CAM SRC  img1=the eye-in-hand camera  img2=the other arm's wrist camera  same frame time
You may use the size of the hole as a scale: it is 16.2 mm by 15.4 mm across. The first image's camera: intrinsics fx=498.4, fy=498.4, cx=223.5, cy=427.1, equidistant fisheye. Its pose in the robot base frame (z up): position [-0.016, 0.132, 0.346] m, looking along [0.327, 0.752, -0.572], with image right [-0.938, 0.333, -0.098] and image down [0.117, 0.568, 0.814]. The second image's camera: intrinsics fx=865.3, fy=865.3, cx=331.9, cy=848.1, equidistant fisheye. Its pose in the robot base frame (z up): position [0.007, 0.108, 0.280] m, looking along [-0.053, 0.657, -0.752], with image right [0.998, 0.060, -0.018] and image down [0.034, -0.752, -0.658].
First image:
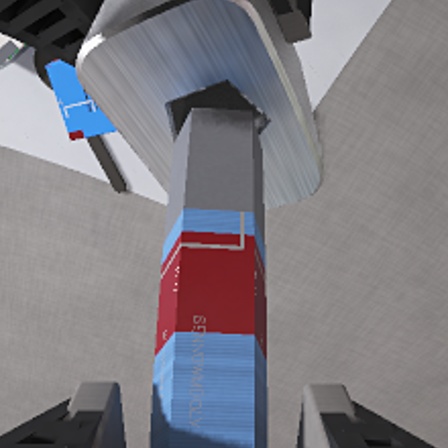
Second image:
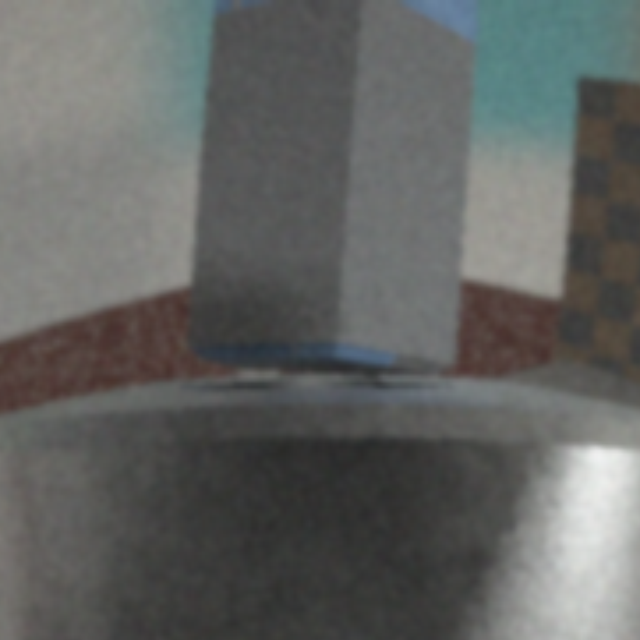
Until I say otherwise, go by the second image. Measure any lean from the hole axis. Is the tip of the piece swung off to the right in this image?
No.
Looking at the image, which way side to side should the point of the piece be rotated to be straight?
Right
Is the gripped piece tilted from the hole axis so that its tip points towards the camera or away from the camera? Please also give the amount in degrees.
5.4° towards
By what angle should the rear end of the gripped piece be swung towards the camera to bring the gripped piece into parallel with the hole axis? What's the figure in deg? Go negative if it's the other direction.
5.4
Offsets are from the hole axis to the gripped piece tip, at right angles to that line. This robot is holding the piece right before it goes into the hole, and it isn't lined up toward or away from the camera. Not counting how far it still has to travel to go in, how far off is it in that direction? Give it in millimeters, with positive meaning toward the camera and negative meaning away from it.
-1.7 mm
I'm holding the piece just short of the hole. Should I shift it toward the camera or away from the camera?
I should shift it toward the camera.
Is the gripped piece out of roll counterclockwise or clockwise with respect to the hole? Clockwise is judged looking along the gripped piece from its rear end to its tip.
Clockwise
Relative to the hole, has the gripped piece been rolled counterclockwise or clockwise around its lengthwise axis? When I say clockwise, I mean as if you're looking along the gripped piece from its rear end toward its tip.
Clockwise
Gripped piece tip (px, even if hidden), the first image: (219, 134)
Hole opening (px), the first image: (215, 124)
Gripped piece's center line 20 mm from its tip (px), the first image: (216, 226)
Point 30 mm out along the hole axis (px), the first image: (213, 257)
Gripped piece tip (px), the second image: (317, 367)
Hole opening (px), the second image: (316, 383)
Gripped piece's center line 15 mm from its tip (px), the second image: (333, 136)
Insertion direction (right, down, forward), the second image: [0.00, 0.84, 0.54]
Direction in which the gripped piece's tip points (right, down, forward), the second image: [-0.06, 0.89, 0.45]
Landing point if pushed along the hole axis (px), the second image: (317, 382)
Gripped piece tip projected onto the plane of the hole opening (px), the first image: (219, 131)
